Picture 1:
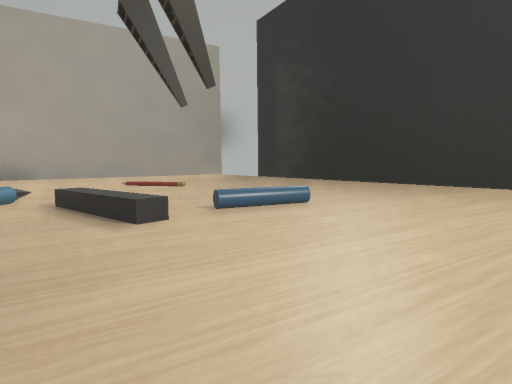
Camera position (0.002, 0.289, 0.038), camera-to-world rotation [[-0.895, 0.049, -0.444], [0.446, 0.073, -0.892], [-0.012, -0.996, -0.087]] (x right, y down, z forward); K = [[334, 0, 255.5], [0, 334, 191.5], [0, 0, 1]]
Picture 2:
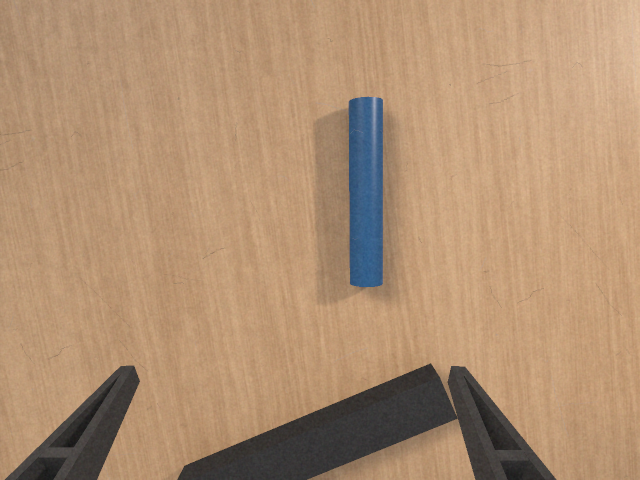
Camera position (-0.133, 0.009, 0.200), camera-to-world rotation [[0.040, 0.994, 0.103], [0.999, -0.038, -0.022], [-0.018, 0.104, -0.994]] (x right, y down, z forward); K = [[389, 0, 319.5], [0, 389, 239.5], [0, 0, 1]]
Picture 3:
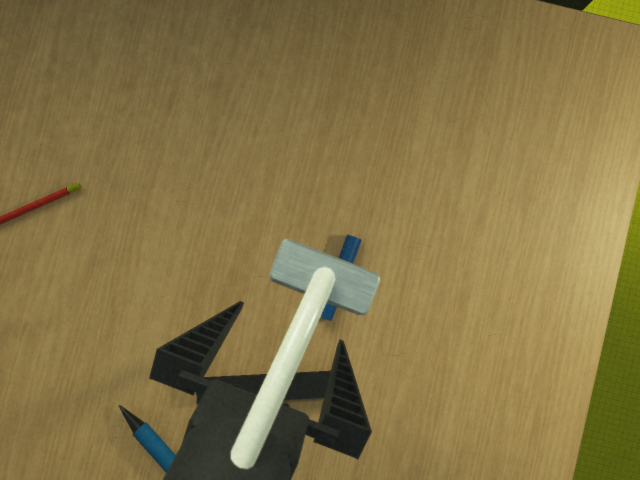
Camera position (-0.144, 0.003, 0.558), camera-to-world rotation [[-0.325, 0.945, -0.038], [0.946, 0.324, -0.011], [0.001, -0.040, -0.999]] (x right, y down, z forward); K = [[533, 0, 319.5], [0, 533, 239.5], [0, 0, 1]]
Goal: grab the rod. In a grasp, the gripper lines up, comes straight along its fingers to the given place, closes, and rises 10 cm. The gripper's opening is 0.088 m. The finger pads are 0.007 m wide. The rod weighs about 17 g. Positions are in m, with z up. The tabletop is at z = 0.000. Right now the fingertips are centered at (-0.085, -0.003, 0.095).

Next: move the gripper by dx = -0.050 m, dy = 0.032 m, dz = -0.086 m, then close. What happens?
It's held firmly, and lifts cleanly.
